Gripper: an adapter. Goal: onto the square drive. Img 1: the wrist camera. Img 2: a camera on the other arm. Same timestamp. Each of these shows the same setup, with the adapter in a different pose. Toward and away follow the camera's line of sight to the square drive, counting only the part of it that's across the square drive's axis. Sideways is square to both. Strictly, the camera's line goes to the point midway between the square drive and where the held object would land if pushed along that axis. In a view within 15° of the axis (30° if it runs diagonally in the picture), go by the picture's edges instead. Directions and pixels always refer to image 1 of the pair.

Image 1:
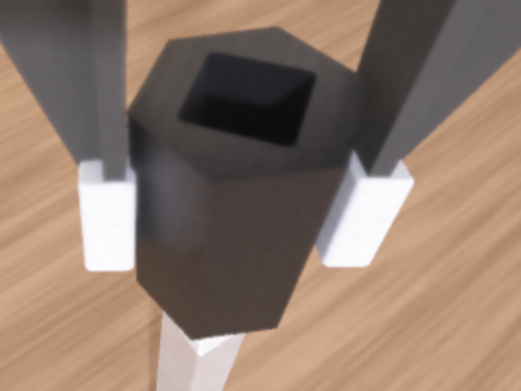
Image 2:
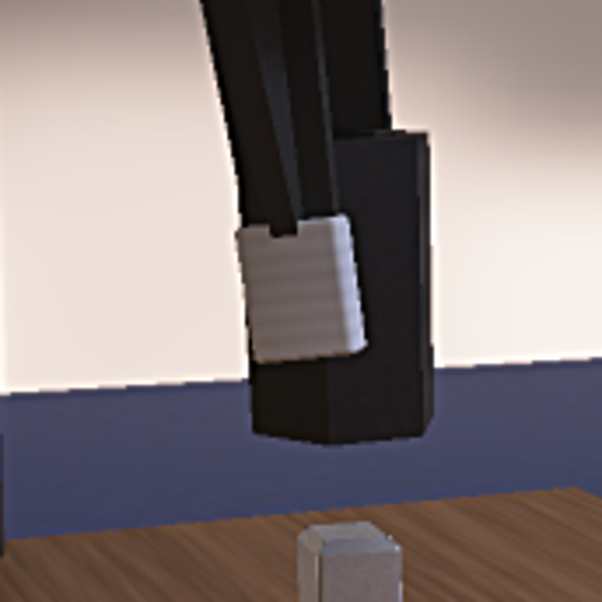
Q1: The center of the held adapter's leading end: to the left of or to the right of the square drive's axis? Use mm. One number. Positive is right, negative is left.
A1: 0

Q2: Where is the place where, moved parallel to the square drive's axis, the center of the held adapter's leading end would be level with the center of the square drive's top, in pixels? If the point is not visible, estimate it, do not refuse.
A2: [206, 310]

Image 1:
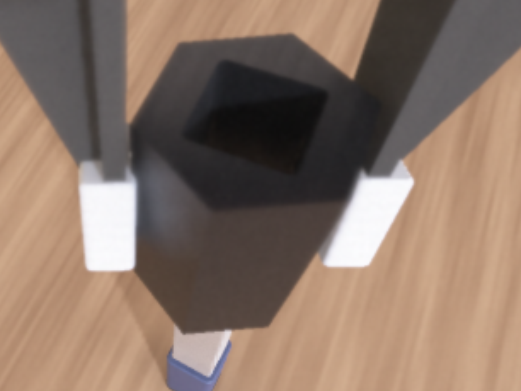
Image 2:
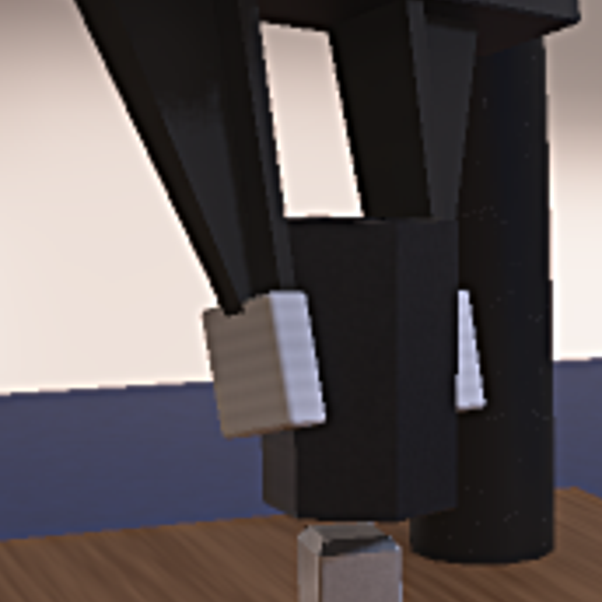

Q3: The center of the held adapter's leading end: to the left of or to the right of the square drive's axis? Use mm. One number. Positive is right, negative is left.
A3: -1

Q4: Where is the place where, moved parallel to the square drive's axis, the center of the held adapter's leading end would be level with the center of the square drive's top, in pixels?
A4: [211, 275]

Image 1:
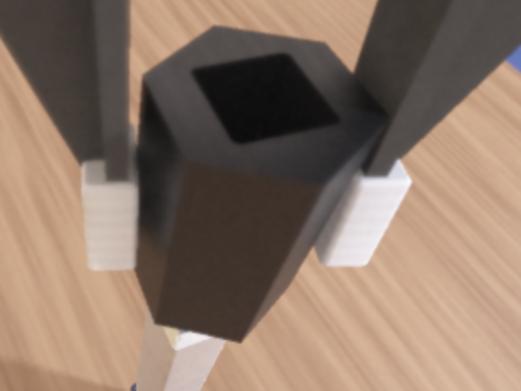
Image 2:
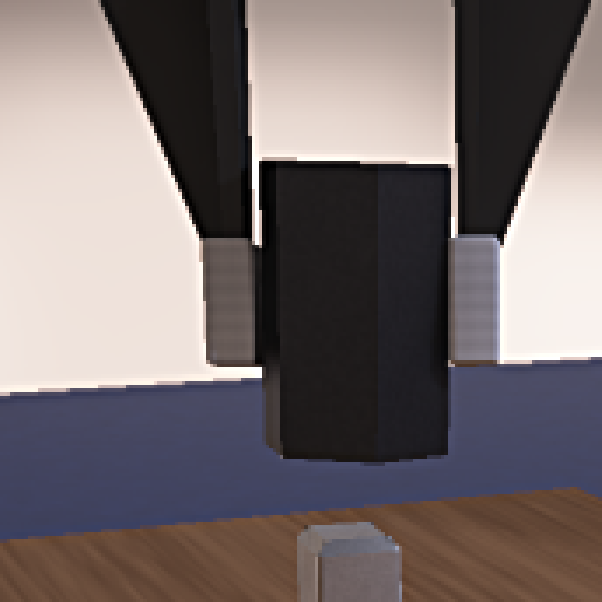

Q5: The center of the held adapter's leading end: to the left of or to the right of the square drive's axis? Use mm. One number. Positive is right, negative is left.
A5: 1

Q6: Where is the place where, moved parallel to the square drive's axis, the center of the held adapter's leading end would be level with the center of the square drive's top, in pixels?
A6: [197, 299]

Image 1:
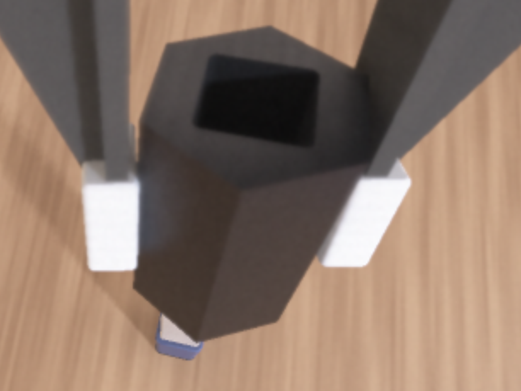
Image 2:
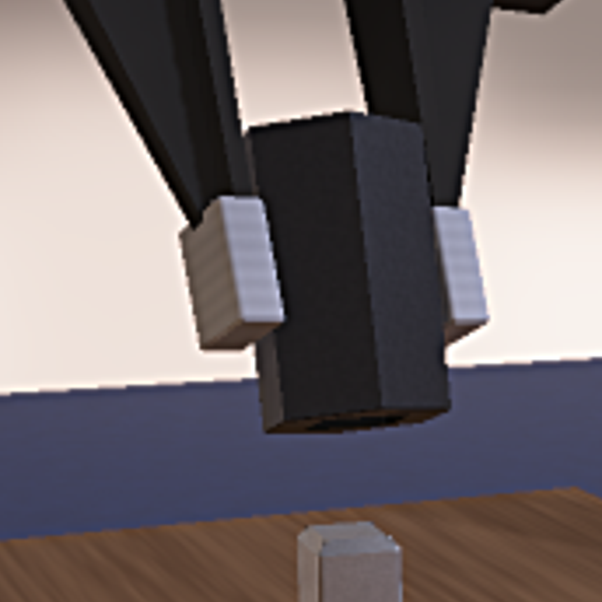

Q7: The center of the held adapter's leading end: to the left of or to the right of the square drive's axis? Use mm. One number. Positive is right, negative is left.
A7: 1

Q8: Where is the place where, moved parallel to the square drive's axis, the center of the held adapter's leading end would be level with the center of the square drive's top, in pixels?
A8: [202, 288]

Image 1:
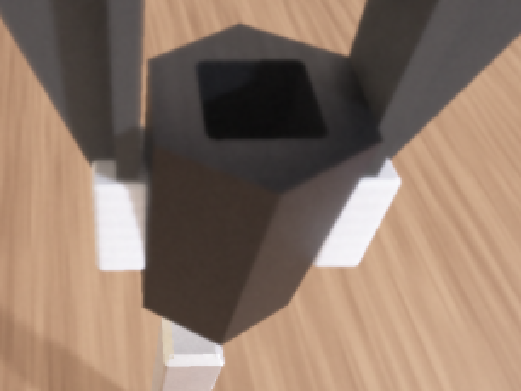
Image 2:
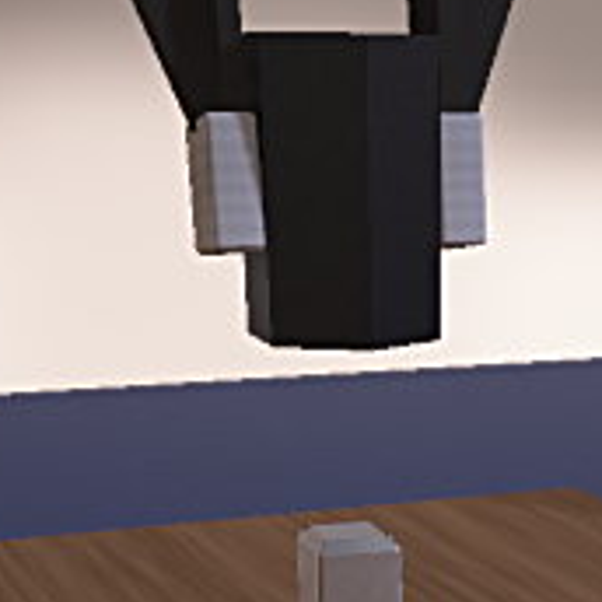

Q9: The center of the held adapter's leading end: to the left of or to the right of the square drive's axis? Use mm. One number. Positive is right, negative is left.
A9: 0

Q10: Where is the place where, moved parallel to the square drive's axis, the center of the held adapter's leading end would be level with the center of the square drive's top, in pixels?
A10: [192, 334]
